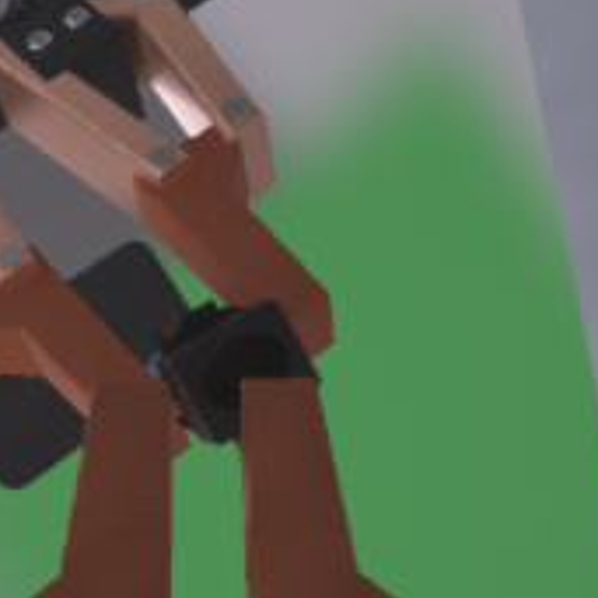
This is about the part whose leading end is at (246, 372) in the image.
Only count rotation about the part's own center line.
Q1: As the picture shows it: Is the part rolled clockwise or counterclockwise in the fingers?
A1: Clockwise

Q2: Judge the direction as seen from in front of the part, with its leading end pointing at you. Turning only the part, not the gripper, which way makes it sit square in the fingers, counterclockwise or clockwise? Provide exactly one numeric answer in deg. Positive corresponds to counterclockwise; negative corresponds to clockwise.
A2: 3.9
